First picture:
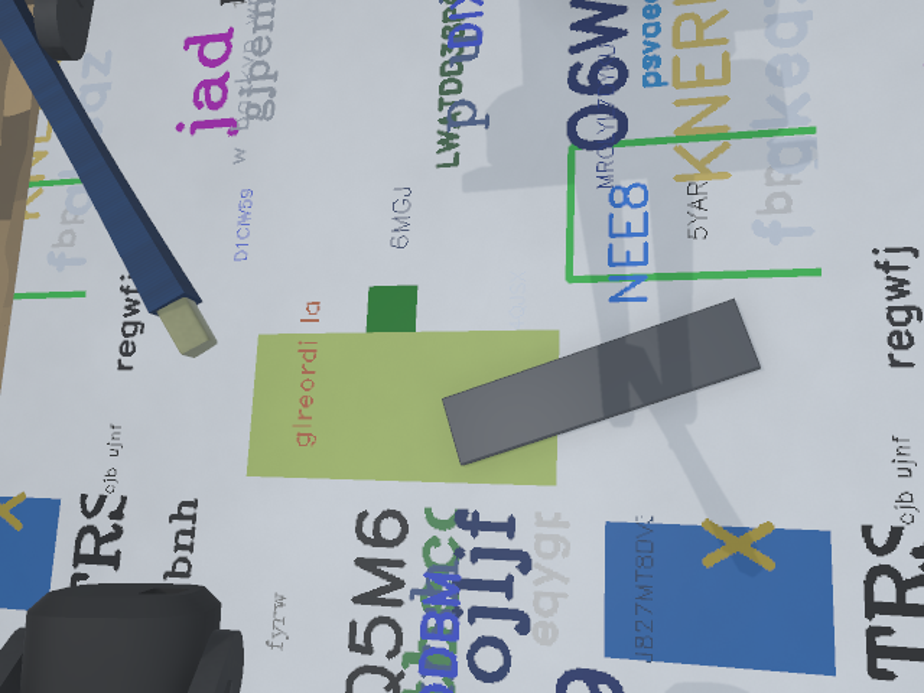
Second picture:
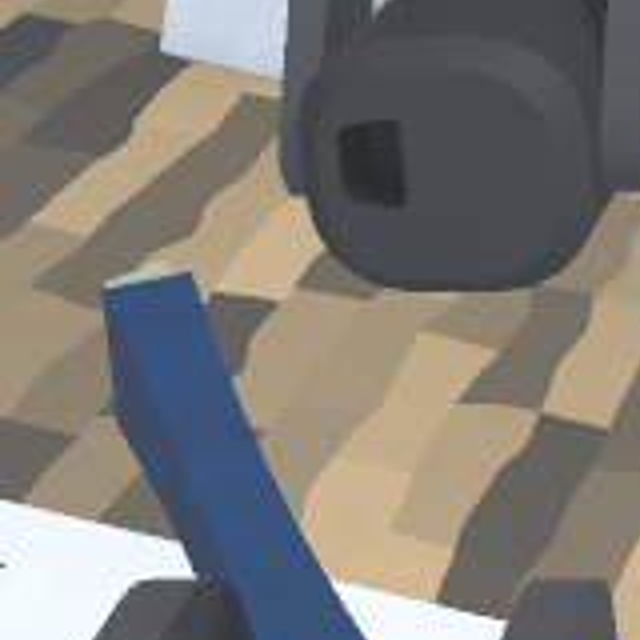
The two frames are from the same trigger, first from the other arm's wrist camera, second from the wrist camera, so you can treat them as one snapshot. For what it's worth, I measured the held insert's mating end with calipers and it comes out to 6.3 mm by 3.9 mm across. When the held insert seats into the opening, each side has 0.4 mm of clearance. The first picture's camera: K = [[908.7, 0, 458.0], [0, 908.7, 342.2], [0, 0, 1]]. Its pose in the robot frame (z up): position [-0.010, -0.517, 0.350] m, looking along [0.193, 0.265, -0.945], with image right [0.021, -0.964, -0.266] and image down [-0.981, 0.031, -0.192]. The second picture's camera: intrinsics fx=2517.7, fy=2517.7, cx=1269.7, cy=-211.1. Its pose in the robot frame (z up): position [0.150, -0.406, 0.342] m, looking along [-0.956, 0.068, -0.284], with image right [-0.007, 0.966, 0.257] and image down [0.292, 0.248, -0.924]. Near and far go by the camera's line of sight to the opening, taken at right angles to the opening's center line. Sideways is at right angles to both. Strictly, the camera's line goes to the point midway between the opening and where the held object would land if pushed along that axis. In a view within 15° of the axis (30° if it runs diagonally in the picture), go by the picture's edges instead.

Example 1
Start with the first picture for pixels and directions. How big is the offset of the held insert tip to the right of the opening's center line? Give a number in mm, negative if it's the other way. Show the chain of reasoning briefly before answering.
Leading end at (200, 349), opening at (164, 591)
Gap along the axis ≈ 30.2 mm
Pushed straight in, it lands at (186, 594)
Its miss has a component of 21.8 px to the right
Scale that way ≈ 8.48 px/mm
Offset = 21.8 / 8.48 = 2.6 mm
So: 2.6

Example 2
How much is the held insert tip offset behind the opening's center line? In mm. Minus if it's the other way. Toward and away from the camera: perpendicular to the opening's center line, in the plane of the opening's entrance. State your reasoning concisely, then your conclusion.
The first picture: leading end at (200, 349), opening at (164, 591)
The second picture: leading end at (139, 314), opening at (371, 164)
Let g be the gap along the axis, d the offset away from the first picture's camera, and s the offset to the right in the first picture
s ≈ 2.6 mm
In the first picture it looks 29.6 mm out along the axis: 0.99 g + 0.1 d = 29.6
In the second picture it looks -4.9 mm across the axis (right is positive): 0.85 d - 0.52 s = -4.9
Solving: g = 30.3 mm, d = -4.2 mm
So: -4.2

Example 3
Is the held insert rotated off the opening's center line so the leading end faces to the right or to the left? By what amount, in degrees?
Right, 31 deg
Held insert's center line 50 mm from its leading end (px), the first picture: (13, 21)
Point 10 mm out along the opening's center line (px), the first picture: (169, 509)
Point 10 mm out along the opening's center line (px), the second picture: (322, 222)
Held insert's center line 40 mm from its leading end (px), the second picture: (258, 581)
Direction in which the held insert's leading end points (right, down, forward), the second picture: [-0.52, -0.15, 0.84]
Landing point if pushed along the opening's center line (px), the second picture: (317, 123)
